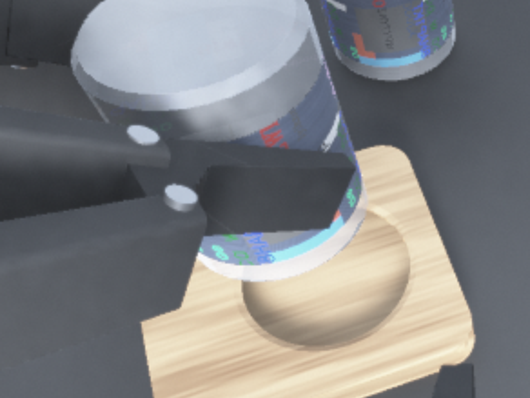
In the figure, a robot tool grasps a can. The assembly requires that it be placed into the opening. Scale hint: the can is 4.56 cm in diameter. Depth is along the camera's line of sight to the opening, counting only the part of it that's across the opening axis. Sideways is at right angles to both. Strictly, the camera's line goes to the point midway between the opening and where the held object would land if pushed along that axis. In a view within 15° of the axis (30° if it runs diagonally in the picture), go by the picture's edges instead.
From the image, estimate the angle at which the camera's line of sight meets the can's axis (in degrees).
47

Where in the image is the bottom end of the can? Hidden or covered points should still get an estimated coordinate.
[280, 215]

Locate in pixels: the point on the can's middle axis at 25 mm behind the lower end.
[244, 139]

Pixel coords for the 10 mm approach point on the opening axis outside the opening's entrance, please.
[316, 250]

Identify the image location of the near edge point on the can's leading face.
[308, 270]

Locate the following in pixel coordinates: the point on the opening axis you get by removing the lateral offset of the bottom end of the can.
[295, 208]

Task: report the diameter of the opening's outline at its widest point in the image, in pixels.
172

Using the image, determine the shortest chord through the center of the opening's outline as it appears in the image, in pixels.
138

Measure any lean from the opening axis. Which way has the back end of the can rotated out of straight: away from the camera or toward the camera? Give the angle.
Away from the camera, 6°

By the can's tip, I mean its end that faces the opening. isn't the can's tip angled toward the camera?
yes

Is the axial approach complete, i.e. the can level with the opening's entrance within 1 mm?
no

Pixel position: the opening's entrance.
[325, 269]

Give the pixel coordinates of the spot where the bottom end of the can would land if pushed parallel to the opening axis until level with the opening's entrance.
[312, 276]

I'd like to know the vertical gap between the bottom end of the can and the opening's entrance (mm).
29.0
